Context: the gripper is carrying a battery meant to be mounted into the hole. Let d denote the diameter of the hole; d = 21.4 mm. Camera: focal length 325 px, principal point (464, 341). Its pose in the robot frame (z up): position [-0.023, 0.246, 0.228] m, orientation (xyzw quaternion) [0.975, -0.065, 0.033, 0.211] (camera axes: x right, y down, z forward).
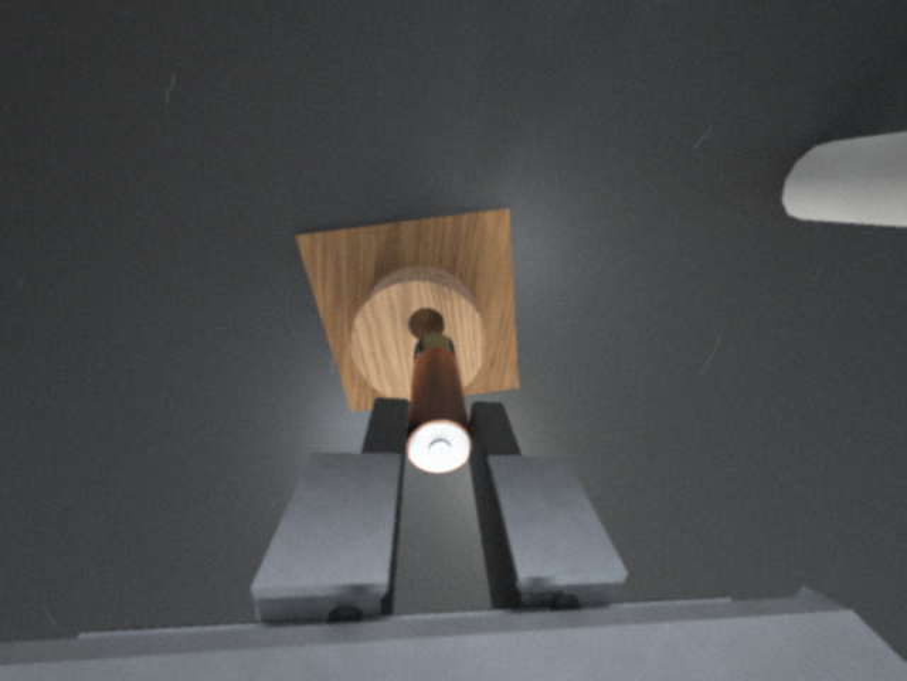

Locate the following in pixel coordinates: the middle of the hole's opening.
(426, 325)

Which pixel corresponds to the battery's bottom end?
(434, 351)

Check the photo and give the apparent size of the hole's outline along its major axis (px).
36 px

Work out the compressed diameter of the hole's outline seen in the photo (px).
34 px

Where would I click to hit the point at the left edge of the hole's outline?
(408, 324)

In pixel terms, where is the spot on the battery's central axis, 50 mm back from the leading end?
(437, 410)

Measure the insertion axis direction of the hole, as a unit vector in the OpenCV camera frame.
[-0.09, -0.41, 0.91]

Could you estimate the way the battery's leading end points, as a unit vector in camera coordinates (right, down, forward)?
[-0.11, -0.41, 0.91]

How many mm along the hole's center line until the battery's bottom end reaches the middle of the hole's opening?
30.0 mm

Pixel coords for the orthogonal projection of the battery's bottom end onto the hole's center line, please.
(425, 346)

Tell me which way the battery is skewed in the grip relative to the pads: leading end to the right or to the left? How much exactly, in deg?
0°

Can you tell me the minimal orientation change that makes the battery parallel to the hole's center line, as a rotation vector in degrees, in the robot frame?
[0, -1, 0]

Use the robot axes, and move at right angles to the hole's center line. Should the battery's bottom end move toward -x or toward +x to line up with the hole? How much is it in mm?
-x, 4.1 mm

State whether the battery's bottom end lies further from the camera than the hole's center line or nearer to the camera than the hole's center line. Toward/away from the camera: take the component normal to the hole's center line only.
Further

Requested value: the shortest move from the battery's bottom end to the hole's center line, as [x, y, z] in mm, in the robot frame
[-4.1, 3.5, 0.0]

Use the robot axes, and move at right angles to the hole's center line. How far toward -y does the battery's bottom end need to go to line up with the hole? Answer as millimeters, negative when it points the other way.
-3.5

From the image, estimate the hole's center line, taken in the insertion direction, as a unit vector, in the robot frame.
[0.00, 0.00, -1.00]
